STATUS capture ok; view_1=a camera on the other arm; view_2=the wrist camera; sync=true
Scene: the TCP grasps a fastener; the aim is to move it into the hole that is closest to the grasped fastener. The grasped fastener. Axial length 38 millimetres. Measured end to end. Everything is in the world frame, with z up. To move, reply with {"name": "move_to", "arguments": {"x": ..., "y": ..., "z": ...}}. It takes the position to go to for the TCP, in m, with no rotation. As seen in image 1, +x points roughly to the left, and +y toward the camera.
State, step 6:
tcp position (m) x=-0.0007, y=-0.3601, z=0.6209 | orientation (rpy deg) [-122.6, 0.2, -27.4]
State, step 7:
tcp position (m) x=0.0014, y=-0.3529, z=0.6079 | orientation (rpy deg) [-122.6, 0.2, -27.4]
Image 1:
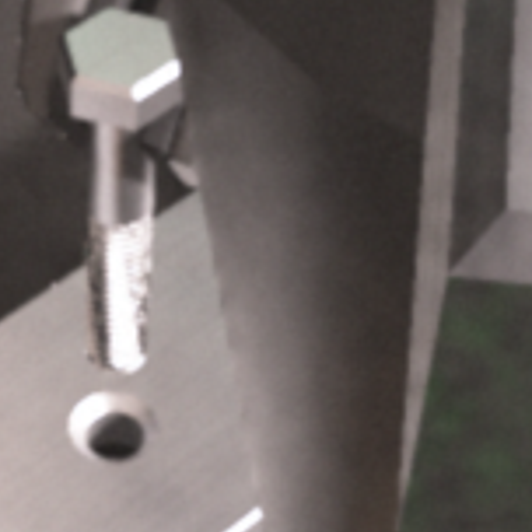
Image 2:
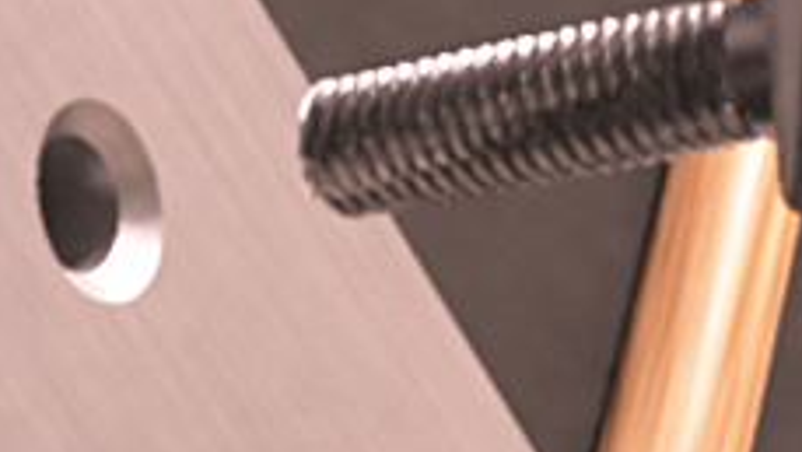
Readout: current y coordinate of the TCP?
-0.3529
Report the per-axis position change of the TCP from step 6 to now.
x=0.0021, y=0.0072, z=-0.0130
